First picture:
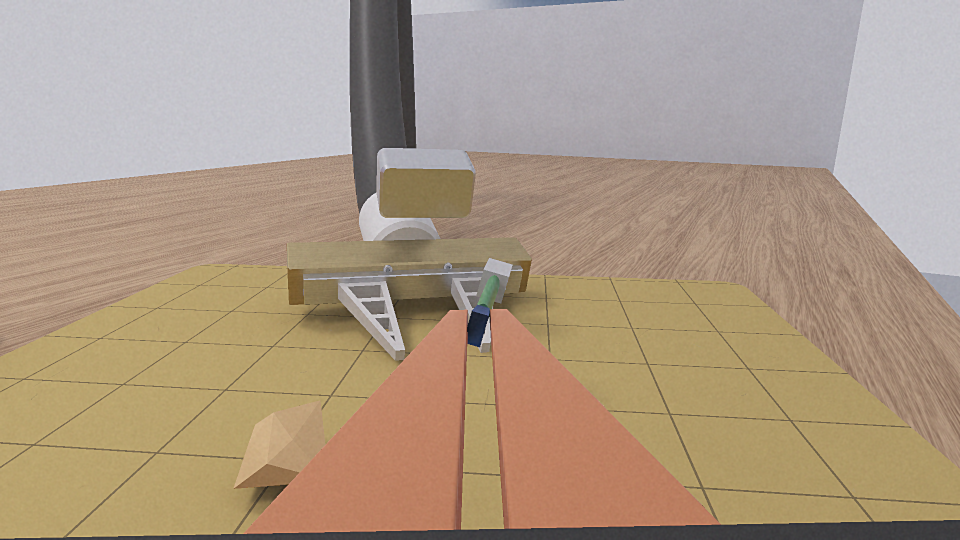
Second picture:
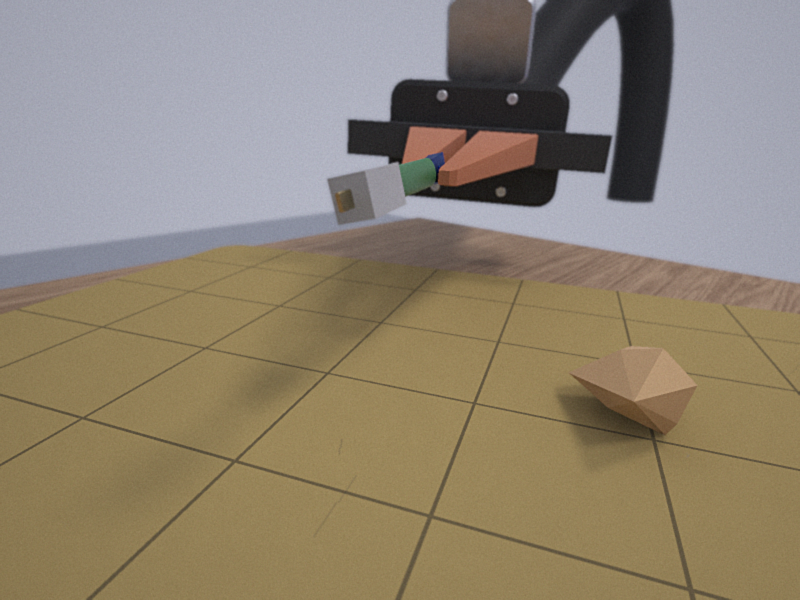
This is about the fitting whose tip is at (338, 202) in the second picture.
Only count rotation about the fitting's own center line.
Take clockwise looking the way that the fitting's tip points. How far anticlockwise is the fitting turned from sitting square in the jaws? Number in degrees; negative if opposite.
-16
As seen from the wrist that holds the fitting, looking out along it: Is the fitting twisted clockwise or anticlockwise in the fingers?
Clockwise
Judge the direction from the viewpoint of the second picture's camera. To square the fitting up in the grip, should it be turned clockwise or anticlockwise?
Clockwise
